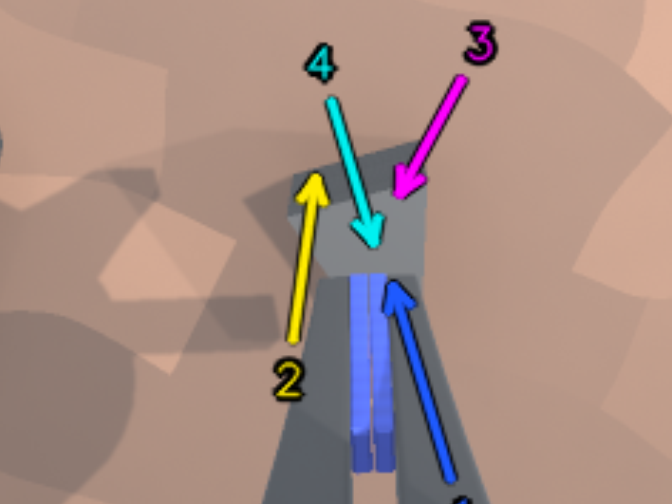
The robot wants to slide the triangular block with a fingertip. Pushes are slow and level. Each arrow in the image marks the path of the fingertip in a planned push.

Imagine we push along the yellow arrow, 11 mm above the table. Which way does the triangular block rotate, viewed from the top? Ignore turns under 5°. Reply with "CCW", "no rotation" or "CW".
CW
